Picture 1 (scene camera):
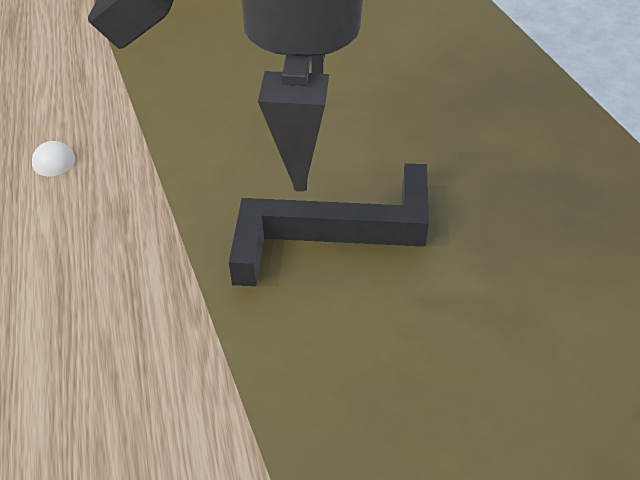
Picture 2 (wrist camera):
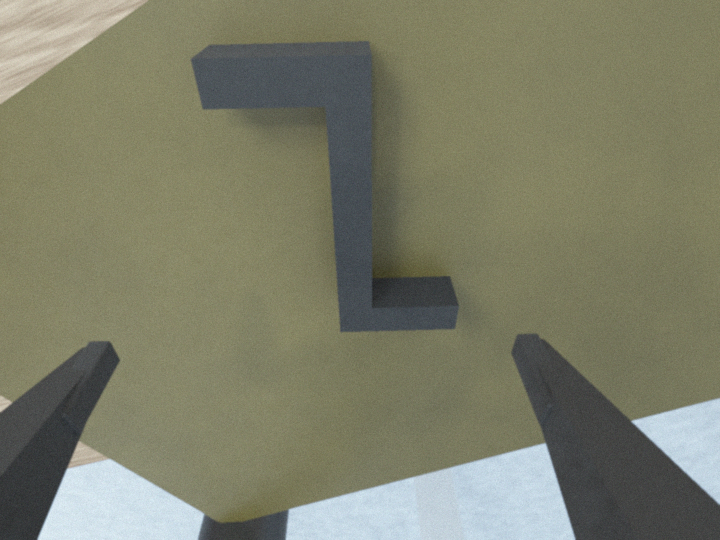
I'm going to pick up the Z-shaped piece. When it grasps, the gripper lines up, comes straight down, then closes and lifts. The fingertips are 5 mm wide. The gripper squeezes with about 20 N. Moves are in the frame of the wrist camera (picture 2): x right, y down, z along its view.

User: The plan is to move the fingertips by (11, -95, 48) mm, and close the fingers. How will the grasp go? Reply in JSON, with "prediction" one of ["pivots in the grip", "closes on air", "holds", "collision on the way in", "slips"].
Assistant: {"prediction": "collision on the way in"}
